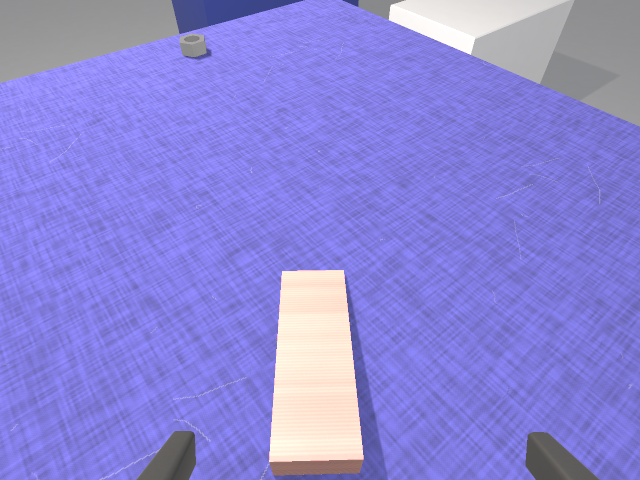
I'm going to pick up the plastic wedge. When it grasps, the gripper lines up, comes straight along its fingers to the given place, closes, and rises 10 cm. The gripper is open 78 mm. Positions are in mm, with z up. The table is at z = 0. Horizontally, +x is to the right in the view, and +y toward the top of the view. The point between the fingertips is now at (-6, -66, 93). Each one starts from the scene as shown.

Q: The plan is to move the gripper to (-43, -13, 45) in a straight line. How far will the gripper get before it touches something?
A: All the way

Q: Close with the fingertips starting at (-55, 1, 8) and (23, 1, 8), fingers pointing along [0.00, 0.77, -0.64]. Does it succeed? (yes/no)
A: yes

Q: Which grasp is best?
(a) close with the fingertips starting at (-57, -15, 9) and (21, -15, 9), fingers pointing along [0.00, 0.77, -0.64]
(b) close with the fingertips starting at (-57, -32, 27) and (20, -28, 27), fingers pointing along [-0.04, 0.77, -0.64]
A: (a)

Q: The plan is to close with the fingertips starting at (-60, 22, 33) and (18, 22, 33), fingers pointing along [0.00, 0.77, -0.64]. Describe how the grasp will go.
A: The fingers miss it, and close on air.

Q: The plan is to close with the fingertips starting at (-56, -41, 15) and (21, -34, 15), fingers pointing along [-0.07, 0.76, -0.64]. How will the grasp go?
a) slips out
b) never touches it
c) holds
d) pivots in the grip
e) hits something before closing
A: c

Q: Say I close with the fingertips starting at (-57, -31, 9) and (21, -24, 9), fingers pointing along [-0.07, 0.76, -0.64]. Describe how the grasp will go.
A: It's held firmly, and lifts cleanly.

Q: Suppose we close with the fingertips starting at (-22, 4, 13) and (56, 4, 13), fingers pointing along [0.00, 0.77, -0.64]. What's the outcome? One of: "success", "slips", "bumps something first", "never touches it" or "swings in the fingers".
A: bumps something first

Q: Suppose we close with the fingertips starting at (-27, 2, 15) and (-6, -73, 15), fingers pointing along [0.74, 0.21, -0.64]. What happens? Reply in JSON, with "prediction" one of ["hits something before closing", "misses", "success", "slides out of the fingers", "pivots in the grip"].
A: {"prediction": "hits something before closing"}
